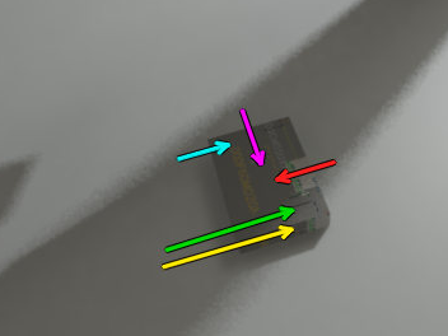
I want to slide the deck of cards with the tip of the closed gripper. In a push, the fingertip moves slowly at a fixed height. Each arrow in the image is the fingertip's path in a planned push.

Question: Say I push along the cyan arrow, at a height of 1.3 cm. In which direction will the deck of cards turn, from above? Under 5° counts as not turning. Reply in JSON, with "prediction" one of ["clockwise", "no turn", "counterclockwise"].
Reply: {"prediction": "clockwise"}
